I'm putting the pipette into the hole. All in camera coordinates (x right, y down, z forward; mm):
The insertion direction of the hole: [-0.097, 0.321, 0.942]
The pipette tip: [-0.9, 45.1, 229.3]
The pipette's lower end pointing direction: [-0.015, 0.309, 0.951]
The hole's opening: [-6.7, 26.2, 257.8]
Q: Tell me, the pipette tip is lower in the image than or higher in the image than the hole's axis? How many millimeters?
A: Lower, 27 mm

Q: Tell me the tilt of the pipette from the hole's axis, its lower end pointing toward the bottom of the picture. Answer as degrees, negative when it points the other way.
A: -1

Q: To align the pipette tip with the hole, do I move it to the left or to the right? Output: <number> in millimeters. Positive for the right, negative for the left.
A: -4

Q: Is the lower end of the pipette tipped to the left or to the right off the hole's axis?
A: Right
